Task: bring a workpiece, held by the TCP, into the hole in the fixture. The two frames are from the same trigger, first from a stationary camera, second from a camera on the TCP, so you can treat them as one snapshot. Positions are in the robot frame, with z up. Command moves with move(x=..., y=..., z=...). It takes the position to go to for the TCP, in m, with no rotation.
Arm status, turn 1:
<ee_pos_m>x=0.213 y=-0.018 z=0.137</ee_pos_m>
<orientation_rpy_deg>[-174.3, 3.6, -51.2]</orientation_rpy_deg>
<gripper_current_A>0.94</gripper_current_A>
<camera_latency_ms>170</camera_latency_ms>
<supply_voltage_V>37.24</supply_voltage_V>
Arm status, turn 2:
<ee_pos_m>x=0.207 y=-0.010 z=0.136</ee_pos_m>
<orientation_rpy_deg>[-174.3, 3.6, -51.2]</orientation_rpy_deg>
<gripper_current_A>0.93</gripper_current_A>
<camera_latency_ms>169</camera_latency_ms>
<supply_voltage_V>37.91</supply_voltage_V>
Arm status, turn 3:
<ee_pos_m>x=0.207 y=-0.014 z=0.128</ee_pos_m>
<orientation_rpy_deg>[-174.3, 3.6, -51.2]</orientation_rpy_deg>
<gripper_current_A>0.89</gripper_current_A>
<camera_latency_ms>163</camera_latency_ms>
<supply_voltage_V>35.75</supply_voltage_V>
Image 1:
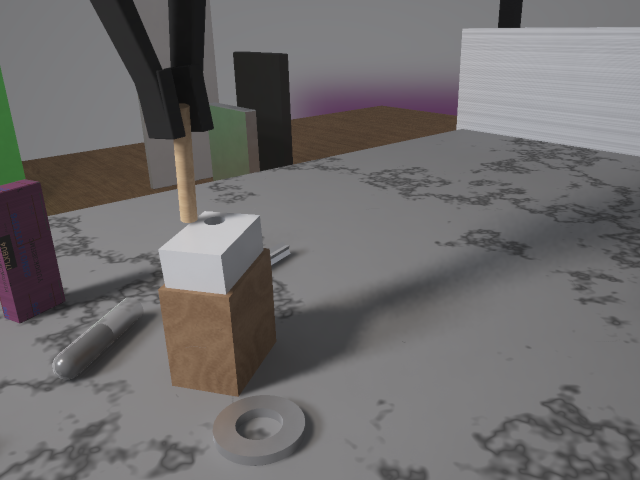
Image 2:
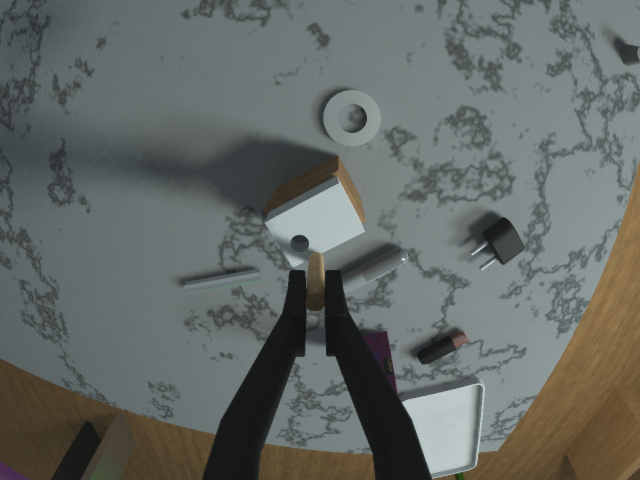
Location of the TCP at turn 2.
x=0.207 y=-0.010 z=0.136
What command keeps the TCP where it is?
move(x=0.207, y=-0.014, z=0.128)
